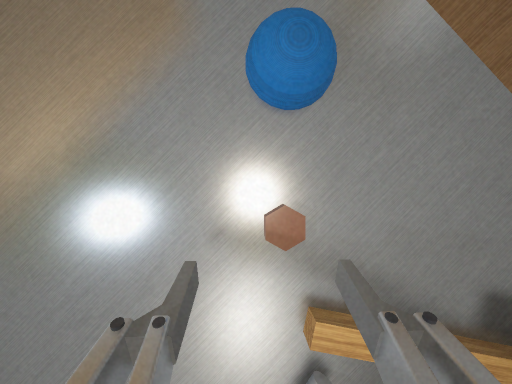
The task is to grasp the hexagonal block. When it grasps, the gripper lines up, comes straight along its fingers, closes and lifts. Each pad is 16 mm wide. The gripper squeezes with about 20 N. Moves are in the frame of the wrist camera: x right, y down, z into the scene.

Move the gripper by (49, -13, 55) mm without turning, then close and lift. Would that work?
No

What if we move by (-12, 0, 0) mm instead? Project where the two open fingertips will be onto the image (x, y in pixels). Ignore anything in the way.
(175, 273) and (314, 271)

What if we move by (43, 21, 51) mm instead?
(270, 275) and (367, 274)

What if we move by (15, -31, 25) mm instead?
(230, 211) and (345, 211)

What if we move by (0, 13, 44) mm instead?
(213, 269) and (315, 267)
